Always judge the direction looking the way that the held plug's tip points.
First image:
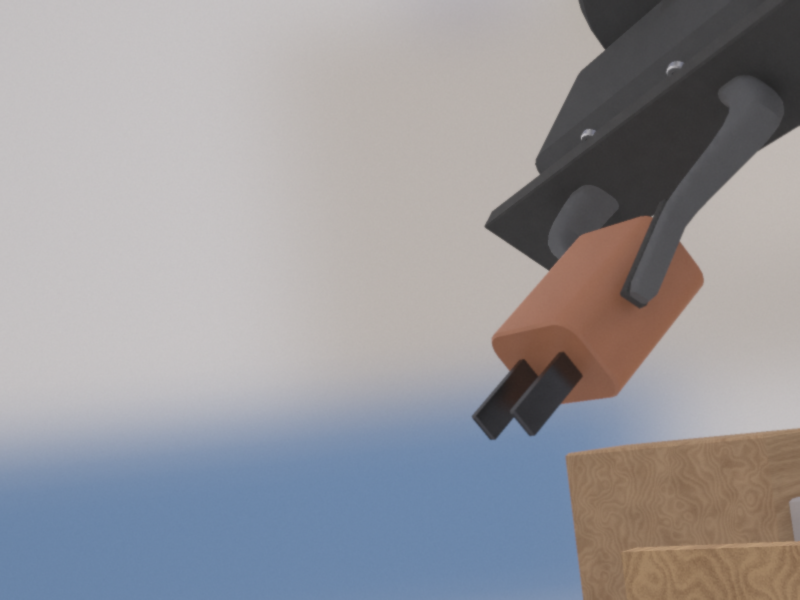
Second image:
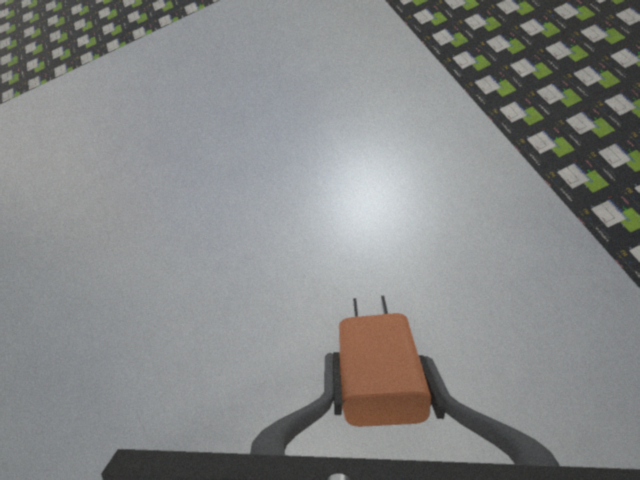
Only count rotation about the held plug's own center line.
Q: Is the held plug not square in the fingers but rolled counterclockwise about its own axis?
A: Yes

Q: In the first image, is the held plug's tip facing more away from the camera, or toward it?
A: Toward
